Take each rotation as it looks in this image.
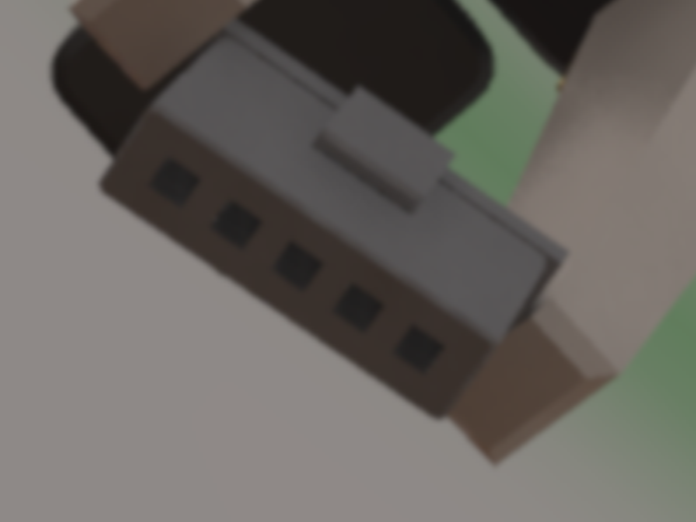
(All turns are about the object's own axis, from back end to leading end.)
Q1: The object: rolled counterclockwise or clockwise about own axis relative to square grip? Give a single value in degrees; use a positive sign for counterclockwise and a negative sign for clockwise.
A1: +15

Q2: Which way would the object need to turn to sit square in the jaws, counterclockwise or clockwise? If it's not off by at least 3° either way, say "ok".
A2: Clockwise
